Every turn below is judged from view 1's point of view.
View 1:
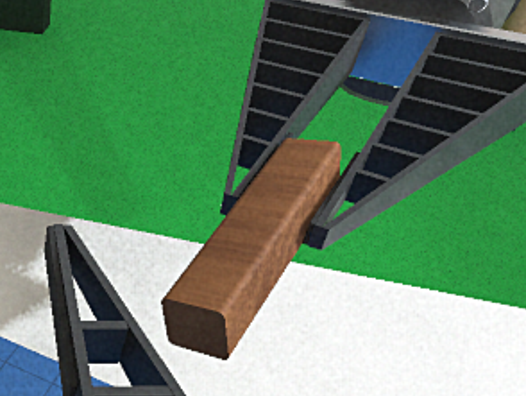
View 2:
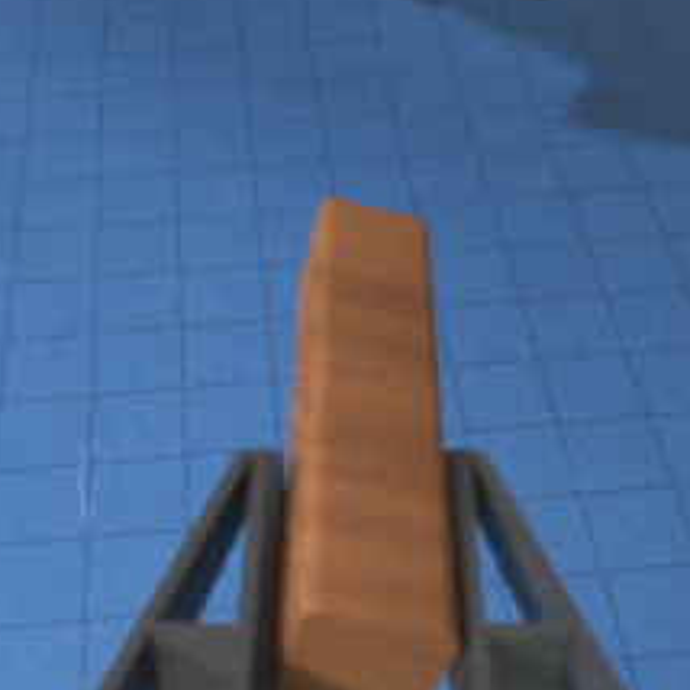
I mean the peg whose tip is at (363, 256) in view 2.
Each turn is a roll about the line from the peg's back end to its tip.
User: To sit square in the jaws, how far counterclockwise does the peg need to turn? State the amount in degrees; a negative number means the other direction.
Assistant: -15
